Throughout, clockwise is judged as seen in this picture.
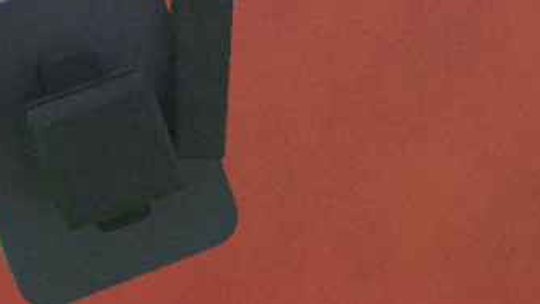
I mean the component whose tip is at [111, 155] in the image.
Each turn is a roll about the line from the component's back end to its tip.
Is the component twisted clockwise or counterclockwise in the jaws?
counterclockwise
